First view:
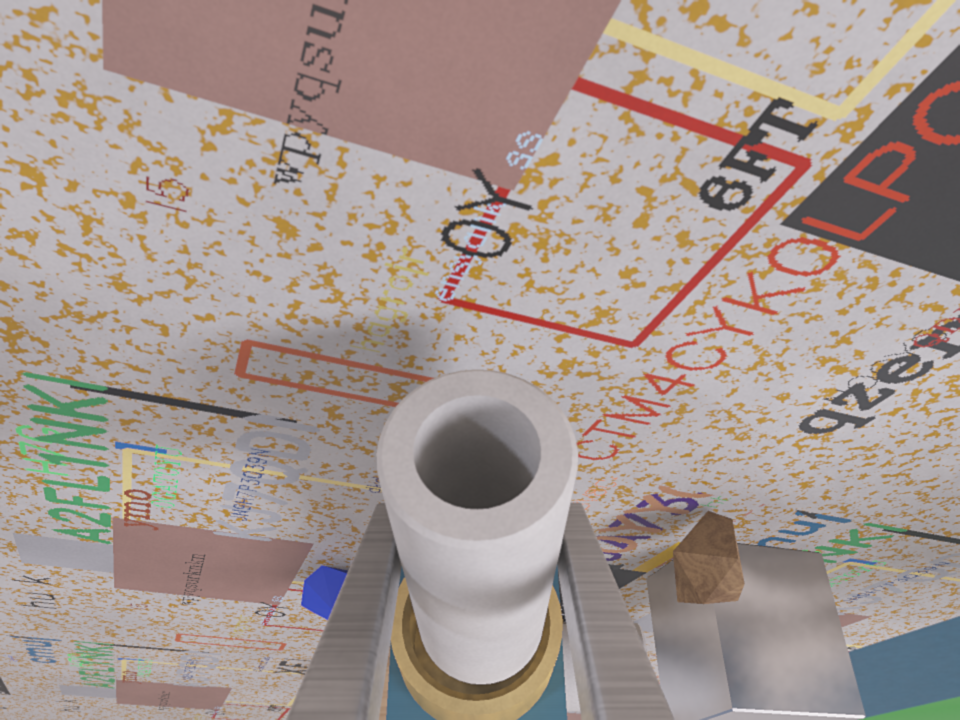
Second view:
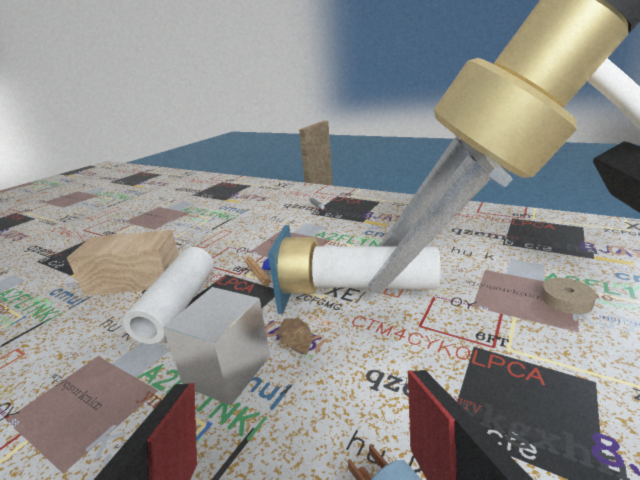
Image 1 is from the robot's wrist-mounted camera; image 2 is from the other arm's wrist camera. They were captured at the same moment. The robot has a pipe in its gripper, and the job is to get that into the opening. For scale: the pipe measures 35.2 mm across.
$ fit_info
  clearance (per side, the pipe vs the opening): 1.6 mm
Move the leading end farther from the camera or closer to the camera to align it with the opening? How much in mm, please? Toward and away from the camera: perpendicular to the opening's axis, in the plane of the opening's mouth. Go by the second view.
1 mm farther

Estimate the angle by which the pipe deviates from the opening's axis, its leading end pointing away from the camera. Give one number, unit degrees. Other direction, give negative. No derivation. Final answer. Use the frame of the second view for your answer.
-0.3

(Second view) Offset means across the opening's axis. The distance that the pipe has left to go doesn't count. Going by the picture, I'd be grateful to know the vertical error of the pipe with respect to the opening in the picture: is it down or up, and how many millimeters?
Down, 1 mm

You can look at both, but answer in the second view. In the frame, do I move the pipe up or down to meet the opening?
up
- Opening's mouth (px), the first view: [476, 620]
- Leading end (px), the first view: [481, 618]
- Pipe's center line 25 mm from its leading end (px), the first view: [480, 590]
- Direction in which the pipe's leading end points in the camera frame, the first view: [0.01, 0.57, 0.82]
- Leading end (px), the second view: [316, 266]
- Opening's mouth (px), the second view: [314, 265]
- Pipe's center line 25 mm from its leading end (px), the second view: [344, 267]
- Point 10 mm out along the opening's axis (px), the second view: [325, 265]
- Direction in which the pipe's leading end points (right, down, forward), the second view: [-0.98, 0.00, 0.17]
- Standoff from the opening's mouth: 2 mm
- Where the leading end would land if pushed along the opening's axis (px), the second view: [314, 266]
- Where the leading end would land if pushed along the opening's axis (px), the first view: [481, 620]
